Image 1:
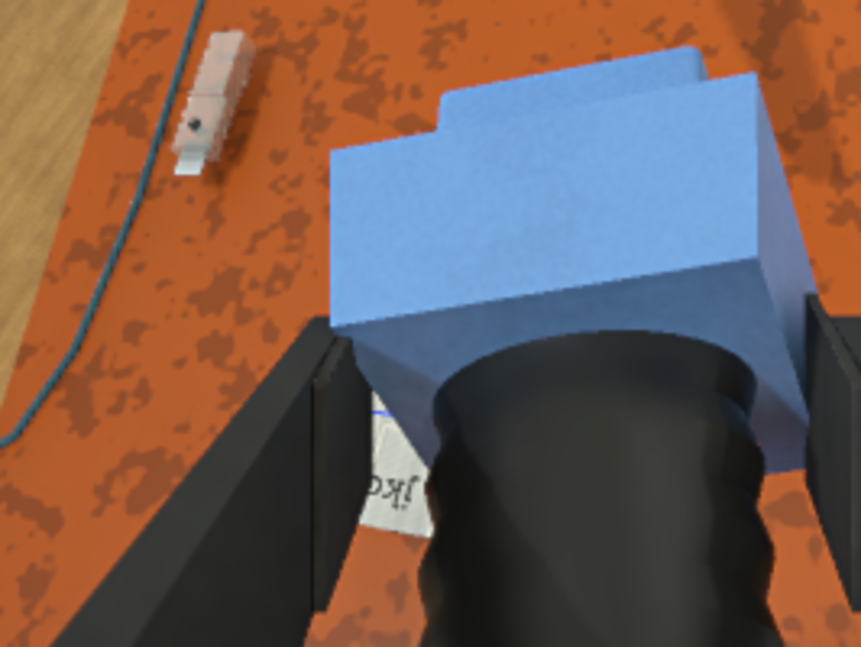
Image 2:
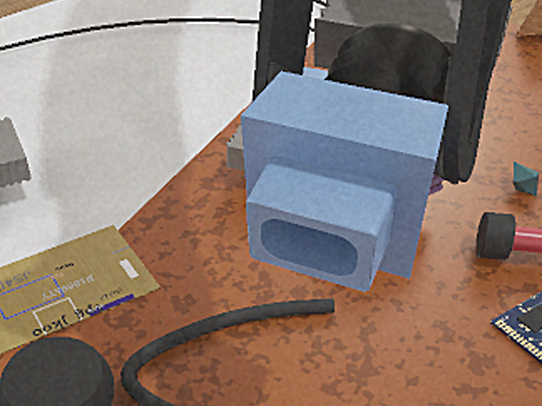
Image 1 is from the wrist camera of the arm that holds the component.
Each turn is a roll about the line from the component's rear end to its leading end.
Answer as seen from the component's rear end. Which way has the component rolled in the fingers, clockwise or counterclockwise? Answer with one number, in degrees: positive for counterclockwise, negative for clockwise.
15

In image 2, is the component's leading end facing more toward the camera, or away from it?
toward

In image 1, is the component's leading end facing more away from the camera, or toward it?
away

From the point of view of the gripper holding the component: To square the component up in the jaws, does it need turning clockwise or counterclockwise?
clockwise
